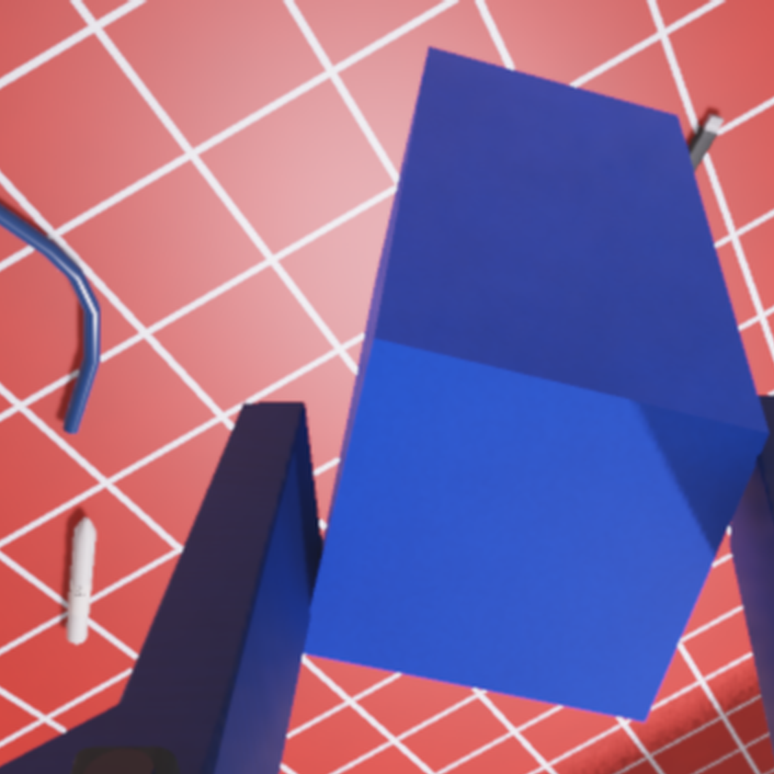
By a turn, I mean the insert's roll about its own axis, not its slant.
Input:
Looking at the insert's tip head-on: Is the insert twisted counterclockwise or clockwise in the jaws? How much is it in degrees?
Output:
16.2° counterclockwise
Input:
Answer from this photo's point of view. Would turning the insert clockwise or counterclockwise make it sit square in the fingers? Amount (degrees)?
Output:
16.2° counterclockwise
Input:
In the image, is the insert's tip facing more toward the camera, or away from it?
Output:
Away
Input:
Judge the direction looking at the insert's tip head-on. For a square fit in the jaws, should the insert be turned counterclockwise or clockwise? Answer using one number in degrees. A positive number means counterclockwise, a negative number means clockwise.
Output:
-16.2
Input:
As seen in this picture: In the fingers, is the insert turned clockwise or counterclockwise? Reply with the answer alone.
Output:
Clockwise
